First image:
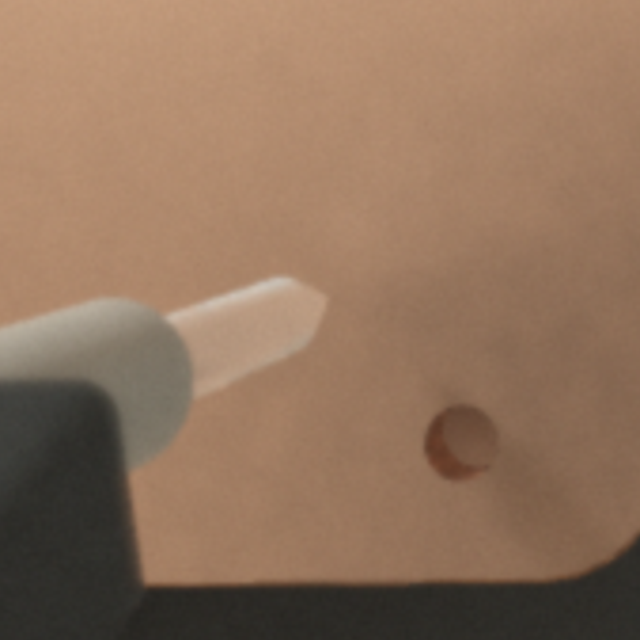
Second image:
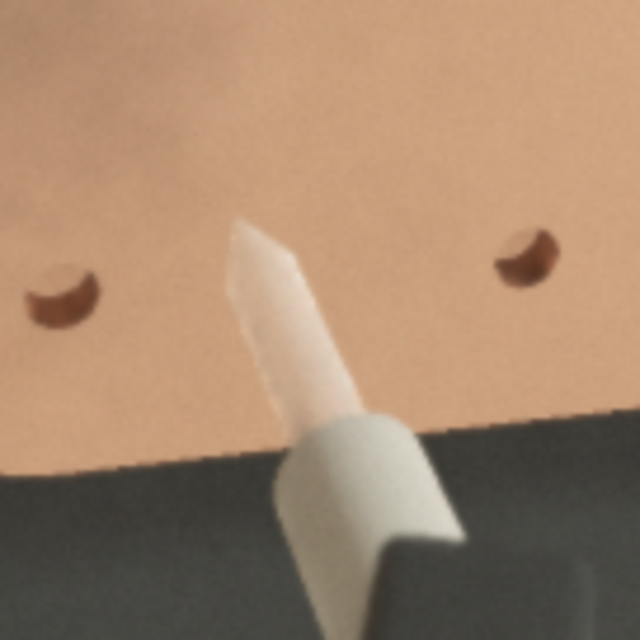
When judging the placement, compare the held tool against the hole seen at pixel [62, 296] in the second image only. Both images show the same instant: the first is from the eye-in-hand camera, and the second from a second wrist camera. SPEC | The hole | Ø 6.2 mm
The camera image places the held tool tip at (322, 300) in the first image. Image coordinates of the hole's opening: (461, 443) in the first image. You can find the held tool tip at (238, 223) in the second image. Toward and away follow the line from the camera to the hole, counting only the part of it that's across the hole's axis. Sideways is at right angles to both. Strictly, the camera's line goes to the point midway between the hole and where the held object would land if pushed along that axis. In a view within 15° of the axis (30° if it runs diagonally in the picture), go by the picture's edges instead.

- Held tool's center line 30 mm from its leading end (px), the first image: (150, 369)
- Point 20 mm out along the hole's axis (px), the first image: (382, 506)
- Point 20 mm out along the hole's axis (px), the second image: (100, 433)
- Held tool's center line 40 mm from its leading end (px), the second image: (366, 519)
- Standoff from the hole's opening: 6.8 mm
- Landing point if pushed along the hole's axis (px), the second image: (221, 184)
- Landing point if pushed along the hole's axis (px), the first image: (351, 288)
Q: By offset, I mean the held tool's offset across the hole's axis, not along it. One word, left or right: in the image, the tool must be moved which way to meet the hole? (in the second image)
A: left
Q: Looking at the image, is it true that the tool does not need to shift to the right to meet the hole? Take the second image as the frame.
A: Yes
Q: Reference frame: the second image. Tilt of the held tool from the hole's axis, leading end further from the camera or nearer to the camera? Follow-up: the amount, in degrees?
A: 0°
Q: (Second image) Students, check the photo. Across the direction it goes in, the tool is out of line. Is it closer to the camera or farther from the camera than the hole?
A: Closer
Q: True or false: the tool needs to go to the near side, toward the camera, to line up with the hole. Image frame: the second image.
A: False
